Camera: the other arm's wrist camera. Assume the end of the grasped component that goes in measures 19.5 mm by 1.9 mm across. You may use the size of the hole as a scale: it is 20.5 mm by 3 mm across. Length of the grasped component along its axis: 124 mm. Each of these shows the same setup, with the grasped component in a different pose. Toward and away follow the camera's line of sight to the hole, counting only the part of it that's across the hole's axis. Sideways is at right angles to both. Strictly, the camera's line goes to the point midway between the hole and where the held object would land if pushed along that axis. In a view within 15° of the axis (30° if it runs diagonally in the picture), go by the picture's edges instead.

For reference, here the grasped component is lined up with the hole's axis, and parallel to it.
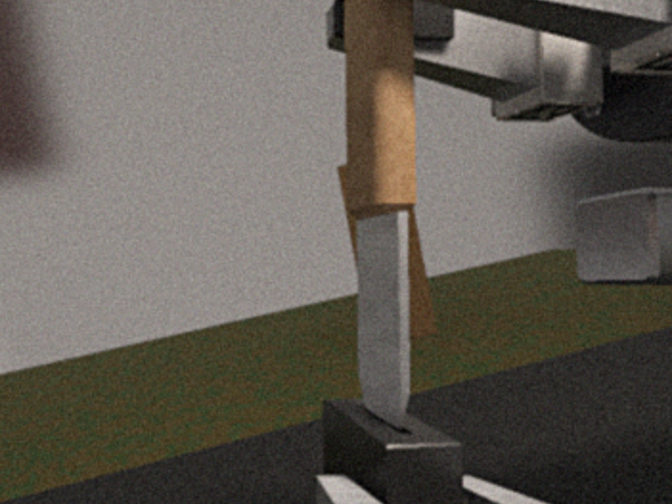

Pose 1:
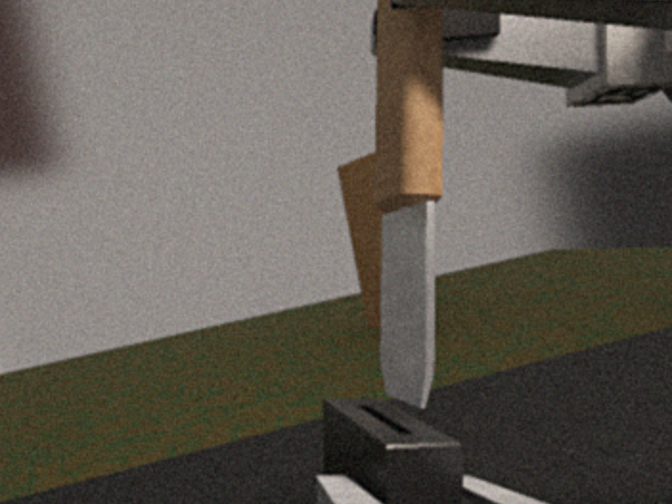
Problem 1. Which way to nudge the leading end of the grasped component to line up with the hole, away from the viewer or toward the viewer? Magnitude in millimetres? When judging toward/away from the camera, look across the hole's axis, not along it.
6 mm toward
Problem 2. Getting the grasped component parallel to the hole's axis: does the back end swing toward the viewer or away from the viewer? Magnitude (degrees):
4° toward
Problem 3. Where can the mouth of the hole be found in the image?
[382, 418]
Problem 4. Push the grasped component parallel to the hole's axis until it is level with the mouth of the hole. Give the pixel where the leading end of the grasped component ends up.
[404, 413]

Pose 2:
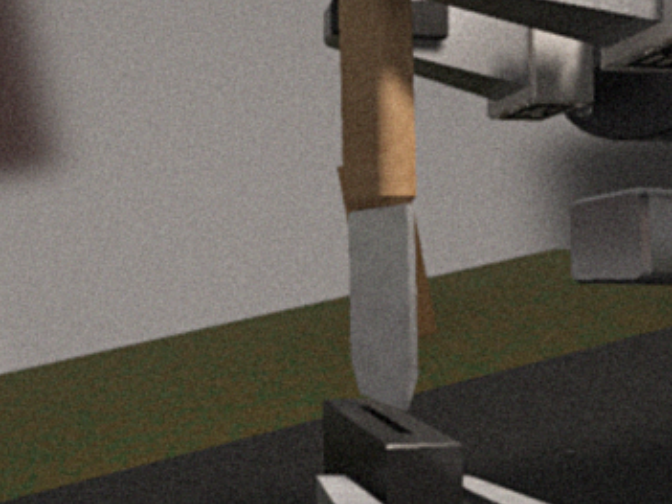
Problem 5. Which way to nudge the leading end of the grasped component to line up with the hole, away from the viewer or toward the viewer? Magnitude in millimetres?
5 mm toward
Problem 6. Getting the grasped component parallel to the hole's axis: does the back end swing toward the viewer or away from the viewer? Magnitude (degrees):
1° away
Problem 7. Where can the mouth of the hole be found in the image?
[382, 418]
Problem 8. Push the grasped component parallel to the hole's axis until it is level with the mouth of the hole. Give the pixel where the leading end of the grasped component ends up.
[382, 412]

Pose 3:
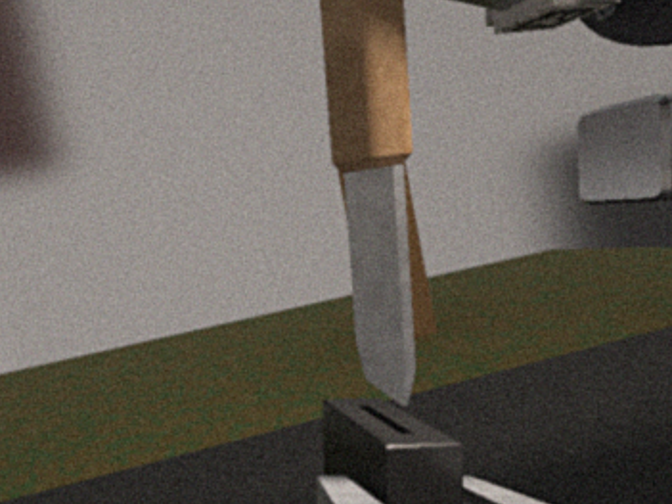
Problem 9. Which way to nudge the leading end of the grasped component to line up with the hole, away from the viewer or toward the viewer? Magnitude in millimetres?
10 mm away
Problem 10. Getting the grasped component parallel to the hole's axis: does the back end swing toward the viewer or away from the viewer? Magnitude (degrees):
9° away
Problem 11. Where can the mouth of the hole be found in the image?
[382, 418]
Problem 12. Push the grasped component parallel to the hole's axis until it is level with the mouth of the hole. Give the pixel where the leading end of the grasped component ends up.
[386, 432]
